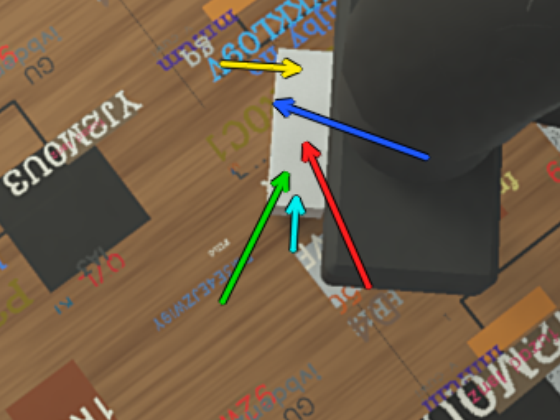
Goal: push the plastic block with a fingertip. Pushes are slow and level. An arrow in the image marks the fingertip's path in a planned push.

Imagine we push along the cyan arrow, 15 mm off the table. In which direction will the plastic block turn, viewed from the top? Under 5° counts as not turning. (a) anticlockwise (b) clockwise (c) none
c
